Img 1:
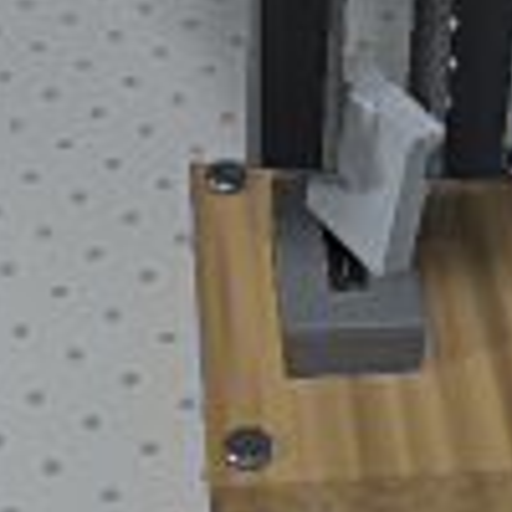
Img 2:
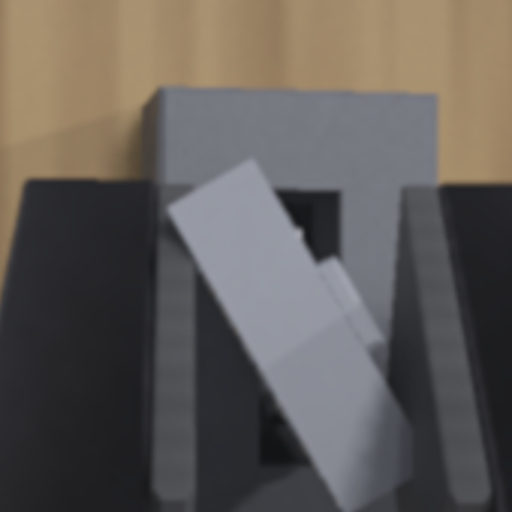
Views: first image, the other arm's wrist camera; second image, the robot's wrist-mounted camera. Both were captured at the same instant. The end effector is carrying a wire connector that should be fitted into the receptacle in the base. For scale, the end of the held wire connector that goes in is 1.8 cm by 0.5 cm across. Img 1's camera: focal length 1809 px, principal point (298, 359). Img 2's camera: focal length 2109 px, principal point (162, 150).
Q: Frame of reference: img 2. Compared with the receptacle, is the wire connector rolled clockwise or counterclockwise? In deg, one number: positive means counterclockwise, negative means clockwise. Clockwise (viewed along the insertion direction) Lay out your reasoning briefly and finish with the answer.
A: Across its leading end, its midline runs from (209, 215) to (346, 449)
Matched to the receptacle, that would run from (278, 197) to (277, 468)
So it's rolled about 31° counterclockwise
So: +31
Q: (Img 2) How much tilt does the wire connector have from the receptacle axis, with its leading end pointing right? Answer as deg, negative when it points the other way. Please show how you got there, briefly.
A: Leading end at (277, 332)
20 mm back along its center line: (294, 334)
If it were straight, that would be at (340, 319)
The difference has a component of 45.4 px left
At about 17.19 px/mm, that's 45.4 / 17.19 = 2.6 mm
Its back end leans asin(2.6 / 20) = 7° that way, so its leading end points right
So: +7
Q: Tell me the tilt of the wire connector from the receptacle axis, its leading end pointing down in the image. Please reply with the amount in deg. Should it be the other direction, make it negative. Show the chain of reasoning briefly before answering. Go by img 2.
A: Leading end at (277, 332)
20 mm back along its center line: (294, 334)
If it were straight, that would be at (340, 319)
The difference has a component of 15.4 px down in the image
At about 17.54 px/mm, that's 15.4 / 17.54 = 0.9 mm
Its back end leans asin(0.9 / 20) = 3° that way, so its leading end points up in the image
So: -3
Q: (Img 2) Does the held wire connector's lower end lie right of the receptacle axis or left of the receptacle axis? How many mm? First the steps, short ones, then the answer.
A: Leading end at (277, 332), receptacle at (300, 326)
Gap along the axis ≈ 1.0 mm
Pushed straight in, it lands at (275, 332)
Its miss has a component of 25.5 px left
Scale that way ≈ 14.67 px/mm
Offset = 25.5 / 14.67 = 1.7 mm
So: left, 1.7 mm
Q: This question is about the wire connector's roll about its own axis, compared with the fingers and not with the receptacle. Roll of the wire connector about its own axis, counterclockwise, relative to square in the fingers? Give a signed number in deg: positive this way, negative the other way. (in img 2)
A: +31
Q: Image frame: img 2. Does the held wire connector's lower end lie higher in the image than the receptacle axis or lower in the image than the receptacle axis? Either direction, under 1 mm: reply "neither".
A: neither
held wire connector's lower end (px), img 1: (355, 237)
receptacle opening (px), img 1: (343, 245)
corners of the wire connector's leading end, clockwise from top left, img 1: (304, 206), (332, 197), (408, 269), (380, 279)
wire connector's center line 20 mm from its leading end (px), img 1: (378, 122)
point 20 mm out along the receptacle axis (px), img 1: (347, 134)
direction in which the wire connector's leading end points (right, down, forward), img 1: [-0.13, 0.73, 0.67]
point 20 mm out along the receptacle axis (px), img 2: (366, 313)
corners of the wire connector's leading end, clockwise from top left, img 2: (177, 234), (241, 196), (379, 430), (314, 468)
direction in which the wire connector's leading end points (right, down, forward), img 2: [0.01, 0.08, 1.00]
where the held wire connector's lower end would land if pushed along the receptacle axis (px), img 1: (355, 242)
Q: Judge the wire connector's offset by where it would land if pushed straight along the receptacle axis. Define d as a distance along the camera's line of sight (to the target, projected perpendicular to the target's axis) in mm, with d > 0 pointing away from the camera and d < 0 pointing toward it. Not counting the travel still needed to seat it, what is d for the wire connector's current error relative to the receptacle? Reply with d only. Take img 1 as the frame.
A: 0.6
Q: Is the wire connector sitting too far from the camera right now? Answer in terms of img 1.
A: Yes
